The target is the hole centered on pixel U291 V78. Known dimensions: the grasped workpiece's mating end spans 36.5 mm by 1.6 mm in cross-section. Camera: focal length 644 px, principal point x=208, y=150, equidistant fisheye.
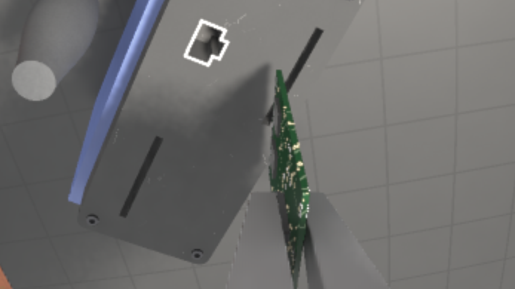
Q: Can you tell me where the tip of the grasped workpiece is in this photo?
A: x=274, y=122

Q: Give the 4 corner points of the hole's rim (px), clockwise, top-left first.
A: x=316, y=26, x=324, y=30, x=269, y=126, x=261, y=123

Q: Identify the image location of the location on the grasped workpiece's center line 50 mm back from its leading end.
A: x=292, y=224

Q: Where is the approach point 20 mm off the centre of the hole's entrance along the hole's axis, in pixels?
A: x=299, y=110

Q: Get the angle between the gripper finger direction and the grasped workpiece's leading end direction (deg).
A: 2.2 degrees

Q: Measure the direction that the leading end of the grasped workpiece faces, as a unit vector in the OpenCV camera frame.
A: [0.00, -0.53, 0.85]

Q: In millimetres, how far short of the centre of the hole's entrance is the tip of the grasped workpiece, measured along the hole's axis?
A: 9 mm

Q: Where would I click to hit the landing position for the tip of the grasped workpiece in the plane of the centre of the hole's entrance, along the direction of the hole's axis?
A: x=272, y=107

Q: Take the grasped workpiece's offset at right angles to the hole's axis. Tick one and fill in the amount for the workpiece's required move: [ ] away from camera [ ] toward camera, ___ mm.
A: Toward camera, 9 mm

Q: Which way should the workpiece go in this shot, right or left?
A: It should go right.

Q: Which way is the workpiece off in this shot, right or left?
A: It's off to the left.

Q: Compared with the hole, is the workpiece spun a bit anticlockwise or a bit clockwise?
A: anticlockwise

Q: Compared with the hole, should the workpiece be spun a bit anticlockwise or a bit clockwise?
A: clockwise

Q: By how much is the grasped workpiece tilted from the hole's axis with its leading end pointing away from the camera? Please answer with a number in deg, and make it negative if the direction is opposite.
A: 2.0

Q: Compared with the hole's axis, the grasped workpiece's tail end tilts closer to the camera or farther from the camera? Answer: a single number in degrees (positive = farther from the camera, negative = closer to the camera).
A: -2.0
